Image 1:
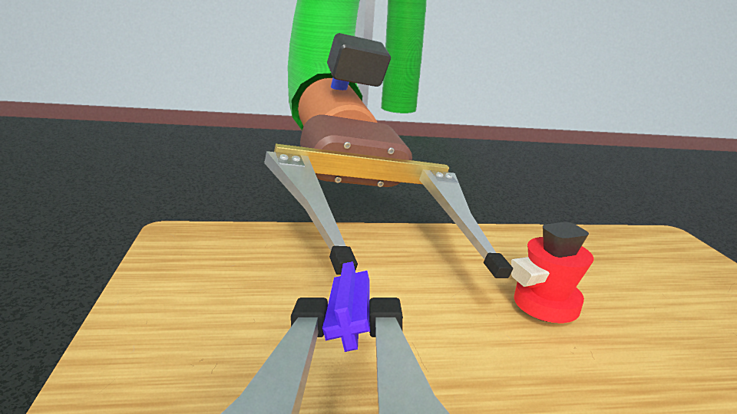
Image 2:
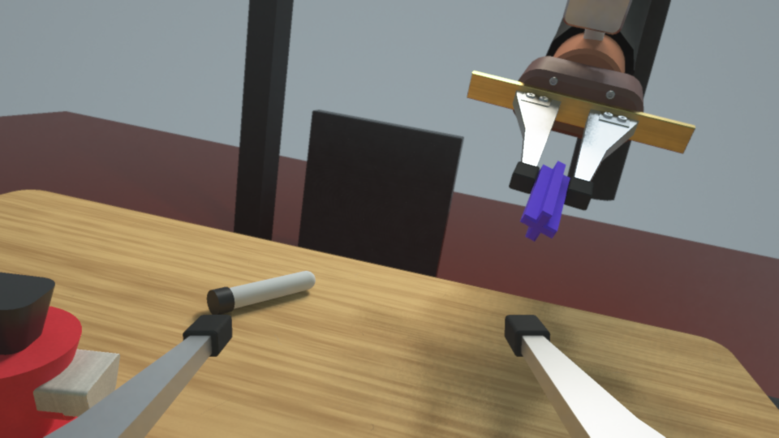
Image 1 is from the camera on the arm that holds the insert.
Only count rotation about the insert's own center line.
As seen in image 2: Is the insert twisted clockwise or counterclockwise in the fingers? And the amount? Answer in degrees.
Clockwise, 12 degrees
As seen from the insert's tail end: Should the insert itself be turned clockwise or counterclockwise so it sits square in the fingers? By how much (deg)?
Clockwise, 12 degrees
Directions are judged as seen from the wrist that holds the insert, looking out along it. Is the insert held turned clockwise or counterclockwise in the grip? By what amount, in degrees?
Counterclockwise, 12 degrees
